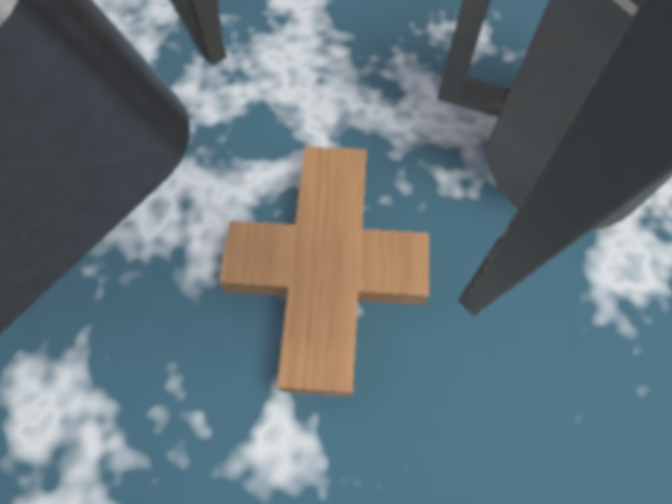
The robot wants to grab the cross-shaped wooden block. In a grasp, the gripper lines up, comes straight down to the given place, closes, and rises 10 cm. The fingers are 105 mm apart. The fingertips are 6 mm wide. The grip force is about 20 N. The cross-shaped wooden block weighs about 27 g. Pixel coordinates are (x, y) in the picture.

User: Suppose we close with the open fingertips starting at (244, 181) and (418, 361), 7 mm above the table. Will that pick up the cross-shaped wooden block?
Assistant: Yes.
